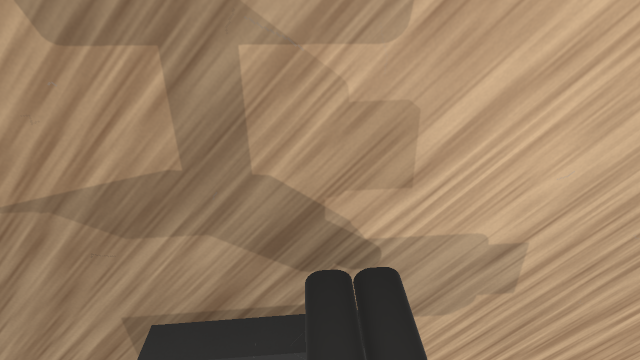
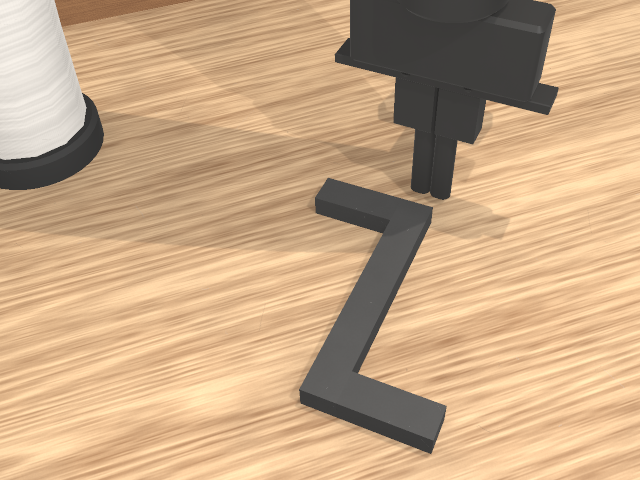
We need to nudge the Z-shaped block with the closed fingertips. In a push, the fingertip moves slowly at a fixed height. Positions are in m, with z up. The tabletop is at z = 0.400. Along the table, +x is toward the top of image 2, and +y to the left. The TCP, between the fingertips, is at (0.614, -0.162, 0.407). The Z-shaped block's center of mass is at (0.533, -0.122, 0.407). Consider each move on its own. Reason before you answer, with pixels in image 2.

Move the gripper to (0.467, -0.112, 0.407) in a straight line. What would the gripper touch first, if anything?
Path of the gripper's tip: (430, 191) to (357, 403)
Height above the table: 0.007 m to 0.007 m
After 0.015 m, a finger hits the Z-shaped block at (431, 214).
Answer: The Z-shaped block

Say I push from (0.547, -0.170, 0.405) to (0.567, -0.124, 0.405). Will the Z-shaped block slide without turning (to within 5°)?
Center of mass: (372, 296)
Path: (457, 276) to (373, 250)
Looking along the push, its line passes 0.033 m right of the center of mass.
Pushing on the right turns it counterclockwise.
Answer: No.

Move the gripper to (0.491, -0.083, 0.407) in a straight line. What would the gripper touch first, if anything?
Path of the gripper's tip: (430, 191) to (299, 362)
Height above the table: 0.007 m to 0.007 m
After 0.015 m, a finger hits the Z-shaped block at (429, 206).
Answer: The Z-shaped block

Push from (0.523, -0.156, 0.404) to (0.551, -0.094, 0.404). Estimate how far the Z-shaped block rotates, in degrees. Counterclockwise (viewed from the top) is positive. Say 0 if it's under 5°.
Center of mass: (372, 296)
Path: (436, 312) to (320, 274)
Looking along the push, its line passes 0.005 m right of the center of mass.
Pushing on the right turns it counterclockwise.
Answer: 20

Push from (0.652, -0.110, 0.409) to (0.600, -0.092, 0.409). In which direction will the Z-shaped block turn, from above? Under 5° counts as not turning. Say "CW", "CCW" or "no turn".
Center of mass: (372, 296)
Path: (344, 150) to (316, 207)
Looking along the push, its line passes 0.051 m right of the center of mass.
Pushing on the right turns it counterclockwise.
Answer: CCW

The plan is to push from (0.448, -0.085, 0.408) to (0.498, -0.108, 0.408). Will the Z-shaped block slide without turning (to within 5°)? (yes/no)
Center of mass: (372, 296)
Path: (301, 439) to (347, 349)
Looking along the push, its line passes 0.001 m right of the center of mass.
That leaves almost no lever to turn it.
Answer: yes
